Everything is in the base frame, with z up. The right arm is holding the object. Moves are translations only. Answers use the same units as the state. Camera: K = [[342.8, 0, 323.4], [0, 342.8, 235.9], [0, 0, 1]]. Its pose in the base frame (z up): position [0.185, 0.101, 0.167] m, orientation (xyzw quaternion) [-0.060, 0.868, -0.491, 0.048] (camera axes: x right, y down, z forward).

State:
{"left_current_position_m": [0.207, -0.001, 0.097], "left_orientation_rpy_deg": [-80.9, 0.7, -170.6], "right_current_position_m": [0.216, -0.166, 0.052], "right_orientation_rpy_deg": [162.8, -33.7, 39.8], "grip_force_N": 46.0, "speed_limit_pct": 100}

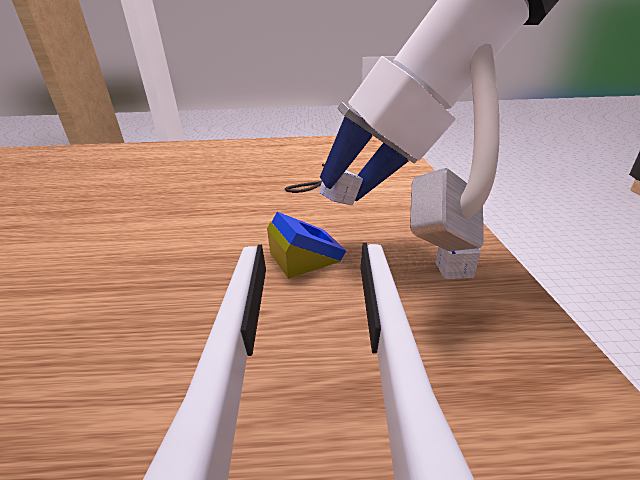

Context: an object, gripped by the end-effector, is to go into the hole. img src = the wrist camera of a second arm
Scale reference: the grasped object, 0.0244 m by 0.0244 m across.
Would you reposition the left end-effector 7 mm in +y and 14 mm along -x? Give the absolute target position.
[0.193, 0.006, 0.097]
